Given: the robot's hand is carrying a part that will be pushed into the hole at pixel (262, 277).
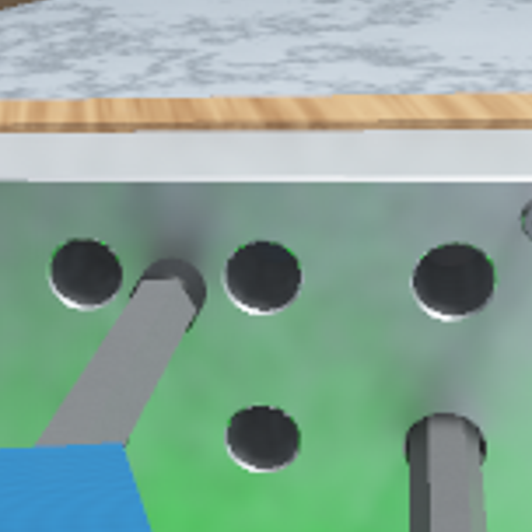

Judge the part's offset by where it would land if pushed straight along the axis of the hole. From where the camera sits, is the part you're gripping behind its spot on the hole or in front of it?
Behind

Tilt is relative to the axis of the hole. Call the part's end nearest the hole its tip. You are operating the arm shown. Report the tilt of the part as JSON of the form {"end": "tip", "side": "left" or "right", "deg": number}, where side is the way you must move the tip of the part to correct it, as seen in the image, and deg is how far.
{"end": "tip", "side": "left", "deg": 3}

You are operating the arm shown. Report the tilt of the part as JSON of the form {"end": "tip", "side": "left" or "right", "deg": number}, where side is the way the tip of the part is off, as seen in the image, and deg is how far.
{"end": "tip", "side": "right", "deg": 3}

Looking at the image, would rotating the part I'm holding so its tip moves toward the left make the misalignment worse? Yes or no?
No

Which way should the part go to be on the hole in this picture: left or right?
right
